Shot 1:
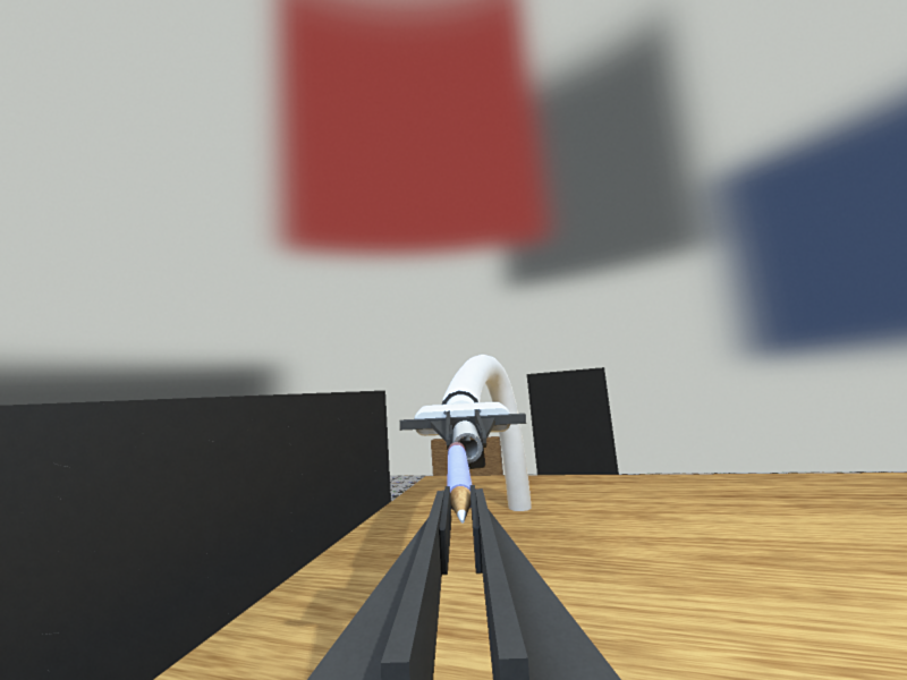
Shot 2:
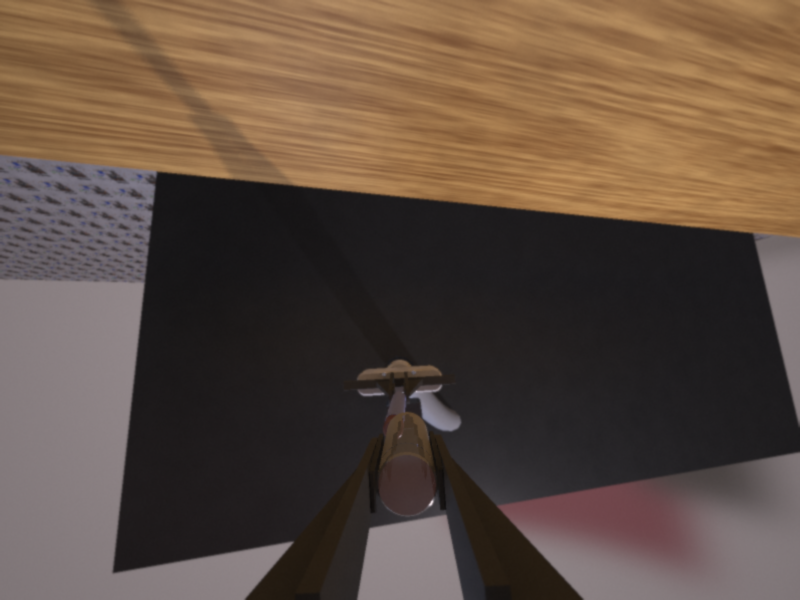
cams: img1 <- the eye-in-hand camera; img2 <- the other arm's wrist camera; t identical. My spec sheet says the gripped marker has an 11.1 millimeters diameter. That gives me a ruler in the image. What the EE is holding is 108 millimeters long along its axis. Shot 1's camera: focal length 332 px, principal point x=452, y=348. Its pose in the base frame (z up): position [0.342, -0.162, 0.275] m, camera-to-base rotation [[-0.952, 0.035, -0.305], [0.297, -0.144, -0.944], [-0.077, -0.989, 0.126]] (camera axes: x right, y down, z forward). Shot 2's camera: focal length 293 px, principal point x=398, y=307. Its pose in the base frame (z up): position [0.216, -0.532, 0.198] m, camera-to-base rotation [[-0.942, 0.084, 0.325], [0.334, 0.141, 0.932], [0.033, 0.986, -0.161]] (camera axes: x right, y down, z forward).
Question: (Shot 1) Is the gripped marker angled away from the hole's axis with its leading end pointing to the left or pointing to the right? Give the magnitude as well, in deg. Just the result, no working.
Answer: 0°
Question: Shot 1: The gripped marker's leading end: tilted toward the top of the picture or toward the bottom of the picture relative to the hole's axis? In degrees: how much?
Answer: 1° down
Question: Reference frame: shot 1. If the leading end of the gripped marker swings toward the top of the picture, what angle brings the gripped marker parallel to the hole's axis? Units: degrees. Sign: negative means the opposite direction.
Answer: 1
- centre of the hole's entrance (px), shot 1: x=467, y=447
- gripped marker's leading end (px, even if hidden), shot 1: x=456, y=450
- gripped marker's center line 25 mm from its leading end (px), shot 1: x=457, y=459
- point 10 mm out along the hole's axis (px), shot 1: x=468, y=451
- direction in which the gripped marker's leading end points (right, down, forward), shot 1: [-0.01, 0.08, 1.00]
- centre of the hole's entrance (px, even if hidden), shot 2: x=407, y=432
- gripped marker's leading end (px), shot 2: x=393, y=429
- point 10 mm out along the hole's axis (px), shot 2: x=407, y=426
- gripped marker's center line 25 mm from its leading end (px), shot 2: x=395, y=417
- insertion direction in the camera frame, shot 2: [-0.03, -0.09, -1.00]
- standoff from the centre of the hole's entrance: 8 mm
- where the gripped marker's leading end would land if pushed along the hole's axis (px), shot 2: x=392, y=434
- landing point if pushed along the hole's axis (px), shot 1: x=456, y=447
